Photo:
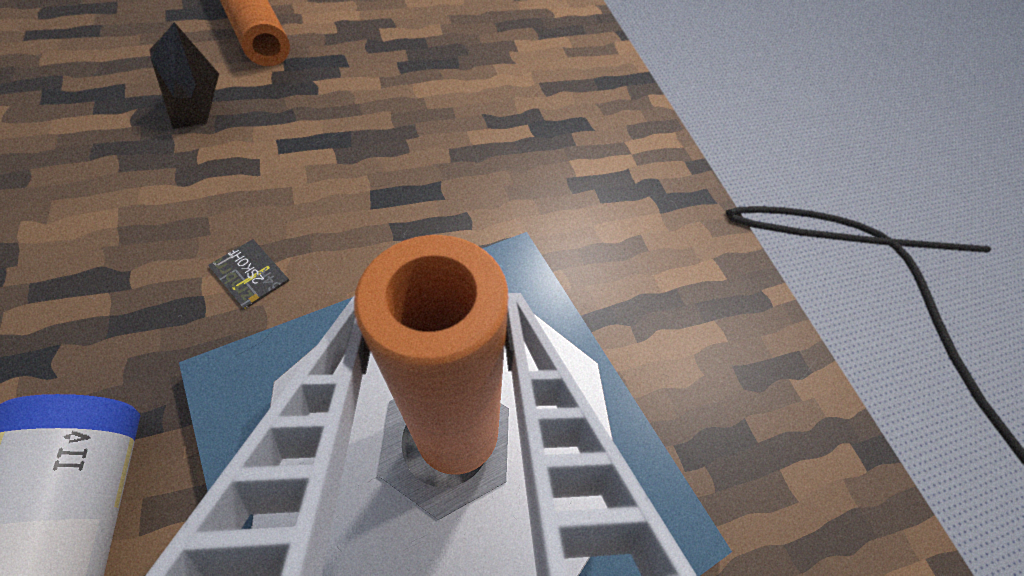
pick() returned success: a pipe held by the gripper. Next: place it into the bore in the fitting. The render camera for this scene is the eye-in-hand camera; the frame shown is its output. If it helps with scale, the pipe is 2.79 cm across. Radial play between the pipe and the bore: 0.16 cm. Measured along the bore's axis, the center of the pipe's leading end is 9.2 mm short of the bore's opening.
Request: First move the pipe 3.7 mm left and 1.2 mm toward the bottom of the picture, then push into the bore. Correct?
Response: Not yet. Swing the pipe's top 4 degrees right and 4 degrees toward the bottom of the picture, pivoting on its tip. Then make that move, and push it straight in.
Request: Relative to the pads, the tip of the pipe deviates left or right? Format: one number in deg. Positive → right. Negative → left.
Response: +3
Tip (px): [457, 431]
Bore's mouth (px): [446, 440]
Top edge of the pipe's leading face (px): [459, 391]
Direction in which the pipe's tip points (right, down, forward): [-0.05, 0.55, 0.84]
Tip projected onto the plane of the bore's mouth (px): [457, 436]
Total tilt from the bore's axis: 5 degrees
